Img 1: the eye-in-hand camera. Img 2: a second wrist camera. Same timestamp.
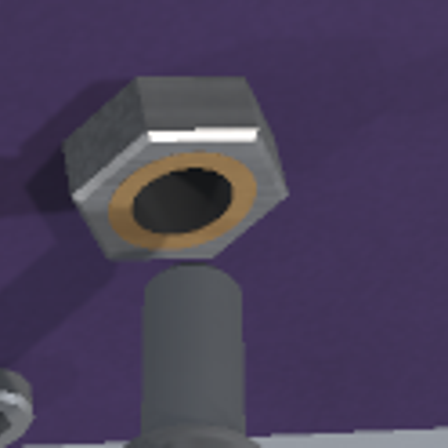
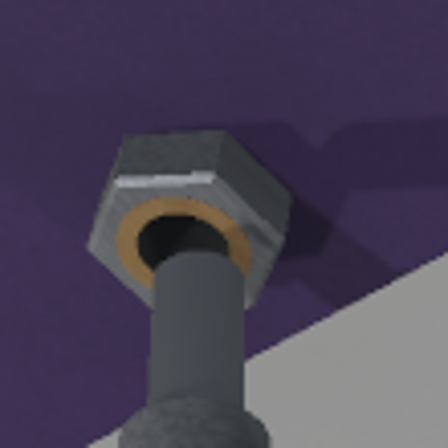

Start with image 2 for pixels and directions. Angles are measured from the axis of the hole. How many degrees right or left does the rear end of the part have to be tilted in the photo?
9° left.
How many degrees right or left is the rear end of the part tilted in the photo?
9° right.
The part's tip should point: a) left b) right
b
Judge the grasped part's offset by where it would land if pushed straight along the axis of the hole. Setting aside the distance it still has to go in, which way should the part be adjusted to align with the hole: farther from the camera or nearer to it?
Farther
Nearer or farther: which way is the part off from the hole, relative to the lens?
Nearer
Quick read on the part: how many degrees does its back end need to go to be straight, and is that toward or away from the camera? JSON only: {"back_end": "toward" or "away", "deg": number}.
{"back_end": "toward", "deg": 6}
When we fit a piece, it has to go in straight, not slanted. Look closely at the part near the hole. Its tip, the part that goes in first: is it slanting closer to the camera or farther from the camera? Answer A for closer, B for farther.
A
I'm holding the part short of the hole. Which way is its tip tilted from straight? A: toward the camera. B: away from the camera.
A
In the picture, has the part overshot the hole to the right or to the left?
It has overshot to the right.
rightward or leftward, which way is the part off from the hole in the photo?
rightward
